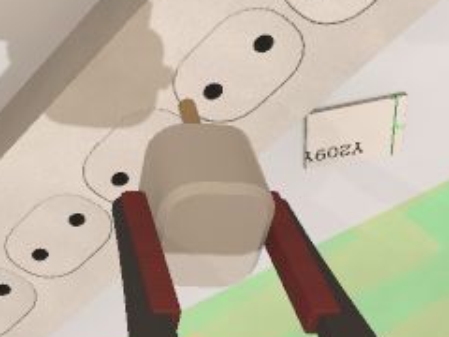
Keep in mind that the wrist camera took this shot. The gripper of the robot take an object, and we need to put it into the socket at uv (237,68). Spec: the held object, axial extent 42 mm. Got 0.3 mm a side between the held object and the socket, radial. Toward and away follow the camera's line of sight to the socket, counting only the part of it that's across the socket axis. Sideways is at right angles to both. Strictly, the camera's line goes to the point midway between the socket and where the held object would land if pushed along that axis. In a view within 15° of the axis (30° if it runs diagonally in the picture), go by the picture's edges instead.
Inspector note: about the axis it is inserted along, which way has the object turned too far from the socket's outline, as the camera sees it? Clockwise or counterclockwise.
counterclockwise

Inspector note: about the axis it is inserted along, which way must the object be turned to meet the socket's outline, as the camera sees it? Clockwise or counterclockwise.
clockwise

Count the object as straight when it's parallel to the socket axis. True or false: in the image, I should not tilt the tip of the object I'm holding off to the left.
False

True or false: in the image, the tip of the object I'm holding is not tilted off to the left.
True

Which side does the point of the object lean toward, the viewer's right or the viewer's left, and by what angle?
The viewer's right, 4°

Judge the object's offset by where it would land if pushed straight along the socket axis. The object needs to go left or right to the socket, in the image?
Right

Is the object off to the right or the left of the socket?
It's off to the left.
